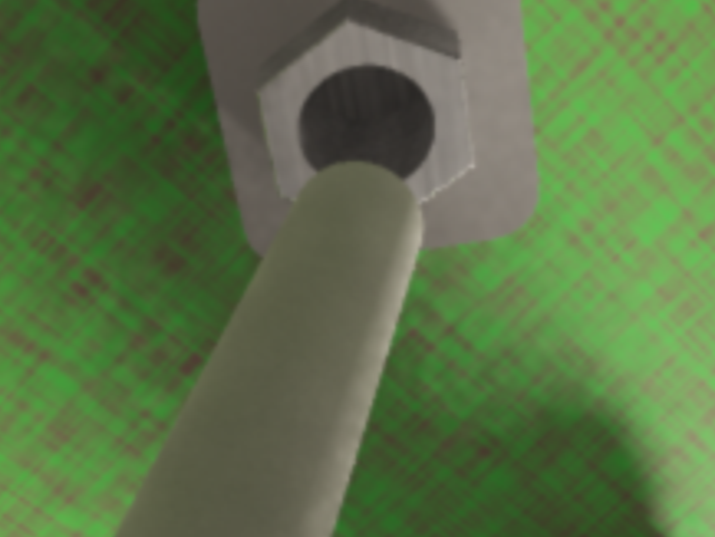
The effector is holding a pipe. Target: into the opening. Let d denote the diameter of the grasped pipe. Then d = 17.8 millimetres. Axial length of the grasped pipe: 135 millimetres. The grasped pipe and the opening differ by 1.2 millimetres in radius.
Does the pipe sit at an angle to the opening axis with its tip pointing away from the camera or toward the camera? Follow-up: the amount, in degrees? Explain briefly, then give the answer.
Tip at (356, 225)
50 mm back along its center line: (289, 384)
If it were straight, that would be at (355, 443)
The difference has a component of 54.2 px toward the camera
At about 7.67 px/mm, that's 54.2 / 7.67 = 7.1 mm
Its tail end leans asin(7.1 / 50) = 8° that way, so its tip points away from the camera
=> away, 8°
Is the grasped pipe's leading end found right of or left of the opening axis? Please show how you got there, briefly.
Tip at (356, 225), opening at (366, 129)
Gap along the axis ≈ 26.0 mm
Pushed straight in, it lands at (356, 142)
Its miss has a component of 9.9 px left
Scale that way ≈ 6.85 px/mm
Offset = 9.9 / 6.85 = 1.4 mm
=> left
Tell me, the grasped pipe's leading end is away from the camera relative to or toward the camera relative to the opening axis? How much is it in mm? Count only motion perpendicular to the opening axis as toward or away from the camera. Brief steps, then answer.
Tip at (356, 225), opening at (366, 129)
Gap along the axis ≈ 26.0 mm
Pushed straight in, it lands at (356, 142)
Its miss has a component of 12.6 px away from the camera
Scale that way ≈ 6.27 px/mm
Offset = 12.6 / 6.27 = 2.0 mm
=> away, 2.0 mm
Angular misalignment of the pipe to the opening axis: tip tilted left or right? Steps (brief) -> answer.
Tip at (356, 225)
50 mm back along its center line: (289, 384)
If it were straight, that would be at (355, 443)
The difference has a component of 64.9 px left
At about 9.36 px/mm, that's 64.9 / 9.36 = 6.9 mm
Its tail end leans asin(6.9 / 50) = 8° that way, so its tip points right
=> right
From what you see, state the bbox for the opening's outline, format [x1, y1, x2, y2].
[297, 64, 435, 191]
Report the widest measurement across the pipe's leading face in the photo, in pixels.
133 px
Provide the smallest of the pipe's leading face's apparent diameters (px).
124 px
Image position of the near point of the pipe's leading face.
(357, 161)
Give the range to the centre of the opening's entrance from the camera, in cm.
23.7 cm
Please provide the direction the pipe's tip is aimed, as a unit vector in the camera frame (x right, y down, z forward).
[0.24, -0.44, 0.87]
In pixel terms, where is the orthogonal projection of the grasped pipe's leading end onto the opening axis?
(367, 211)
